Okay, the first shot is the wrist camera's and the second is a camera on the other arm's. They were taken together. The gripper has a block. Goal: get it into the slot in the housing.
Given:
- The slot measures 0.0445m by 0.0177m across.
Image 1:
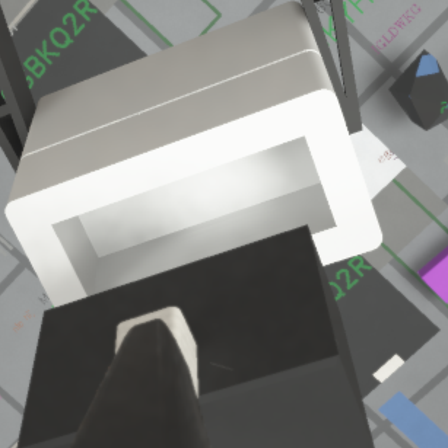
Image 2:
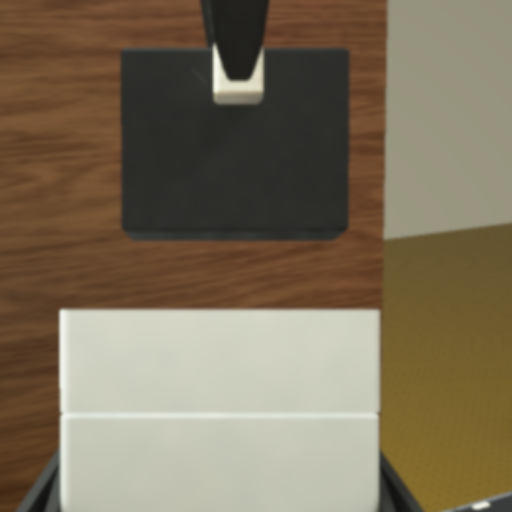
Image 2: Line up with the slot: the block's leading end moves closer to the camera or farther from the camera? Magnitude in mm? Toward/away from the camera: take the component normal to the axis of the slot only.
6.2 mm closer
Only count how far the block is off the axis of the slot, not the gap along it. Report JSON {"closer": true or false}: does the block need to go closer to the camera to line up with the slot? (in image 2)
{"closer": true}
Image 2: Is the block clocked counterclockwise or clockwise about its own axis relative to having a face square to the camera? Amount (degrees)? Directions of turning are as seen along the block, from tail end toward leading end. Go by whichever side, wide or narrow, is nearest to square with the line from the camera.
1° counterclockwise
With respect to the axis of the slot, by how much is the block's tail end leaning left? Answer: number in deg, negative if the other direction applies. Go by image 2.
0
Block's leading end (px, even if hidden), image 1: [190, 308]
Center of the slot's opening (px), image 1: [192, 225]
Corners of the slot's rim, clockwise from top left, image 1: [51, 224], [304, 135], [337, 226], [92, 306]
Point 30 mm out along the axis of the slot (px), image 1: [196, 324]
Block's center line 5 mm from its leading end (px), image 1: [190, 326]
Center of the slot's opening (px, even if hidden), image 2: [219, 312]
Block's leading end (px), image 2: [233, 236]
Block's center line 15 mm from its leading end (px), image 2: [233, 161]
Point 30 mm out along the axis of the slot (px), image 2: [219, 156]
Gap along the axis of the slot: 15.3 mm
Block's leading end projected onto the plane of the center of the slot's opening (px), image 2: [233, 313]
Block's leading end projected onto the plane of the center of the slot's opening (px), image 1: [188, 260]
